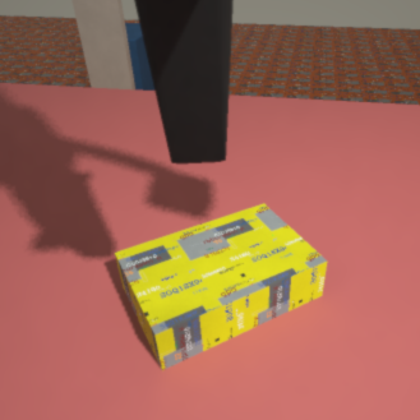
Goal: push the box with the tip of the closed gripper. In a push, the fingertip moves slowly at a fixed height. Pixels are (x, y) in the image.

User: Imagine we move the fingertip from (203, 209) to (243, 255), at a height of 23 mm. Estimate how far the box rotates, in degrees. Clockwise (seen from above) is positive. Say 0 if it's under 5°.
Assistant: 29
